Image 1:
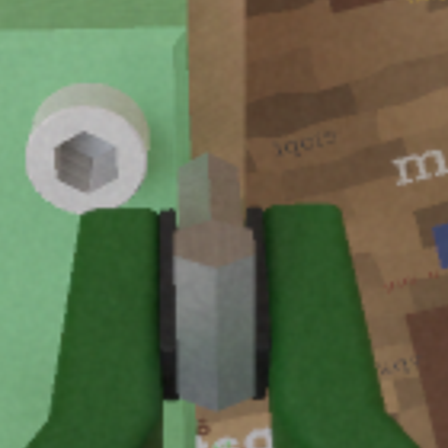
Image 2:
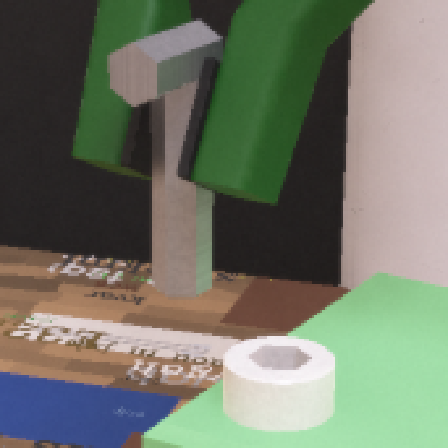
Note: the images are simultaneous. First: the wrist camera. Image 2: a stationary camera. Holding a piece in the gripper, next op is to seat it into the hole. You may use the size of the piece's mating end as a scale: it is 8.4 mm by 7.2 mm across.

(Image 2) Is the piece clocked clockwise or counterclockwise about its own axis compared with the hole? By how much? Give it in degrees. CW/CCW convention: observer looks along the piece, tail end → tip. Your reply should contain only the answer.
0 deg

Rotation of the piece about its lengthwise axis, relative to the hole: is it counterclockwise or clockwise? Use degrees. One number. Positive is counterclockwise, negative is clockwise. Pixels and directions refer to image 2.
0

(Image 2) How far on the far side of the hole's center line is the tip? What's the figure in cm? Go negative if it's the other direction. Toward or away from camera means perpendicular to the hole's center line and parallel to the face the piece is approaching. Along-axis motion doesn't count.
0.70

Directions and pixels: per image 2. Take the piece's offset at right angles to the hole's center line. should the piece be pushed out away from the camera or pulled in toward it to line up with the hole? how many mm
pulled in toward the camera, 7.0 mm
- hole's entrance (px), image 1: [86, 162]
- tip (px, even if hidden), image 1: [207, 180]
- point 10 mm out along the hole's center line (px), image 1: [79, 201]
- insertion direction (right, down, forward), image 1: [-0.02, -0.39, 0.92]
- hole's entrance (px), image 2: [279, 357]
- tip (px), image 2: [182, 289]
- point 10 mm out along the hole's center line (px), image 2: [281, 290]
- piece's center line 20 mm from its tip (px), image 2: [182, 152]
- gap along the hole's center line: 0.71 cm
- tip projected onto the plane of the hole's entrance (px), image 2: [182, 335]
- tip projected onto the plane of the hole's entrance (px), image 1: [206, 153]

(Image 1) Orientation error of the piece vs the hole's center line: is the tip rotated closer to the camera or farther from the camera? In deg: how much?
0 deg

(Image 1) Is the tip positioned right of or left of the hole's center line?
right

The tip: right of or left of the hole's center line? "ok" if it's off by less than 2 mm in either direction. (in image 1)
right
